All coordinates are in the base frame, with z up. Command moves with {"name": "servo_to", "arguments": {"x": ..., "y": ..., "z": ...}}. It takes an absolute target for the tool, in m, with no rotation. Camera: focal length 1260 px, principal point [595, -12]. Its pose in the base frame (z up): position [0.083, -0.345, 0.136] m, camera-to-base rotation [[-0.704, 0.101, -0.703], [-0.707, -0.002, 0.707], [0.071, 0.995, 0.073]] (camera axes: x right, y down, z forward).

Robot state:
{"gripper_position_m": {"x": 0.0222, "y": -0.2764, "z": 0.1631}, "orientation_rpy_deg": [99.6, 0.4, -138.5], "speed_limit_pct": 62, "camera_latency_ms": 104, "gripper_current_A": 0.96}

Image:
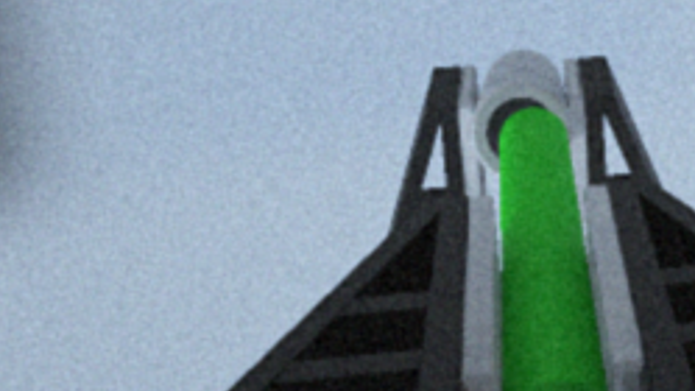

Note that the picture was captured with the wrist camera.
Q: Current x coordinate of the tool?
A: 0.0222
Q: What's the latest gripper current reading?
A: 0.96 A
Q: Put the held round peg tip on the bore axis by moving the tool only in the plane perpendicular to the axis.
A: {"name": "servo_to", "arguments": {"x": 0.0231, "y": -0.2756, "z": 0.1630}}
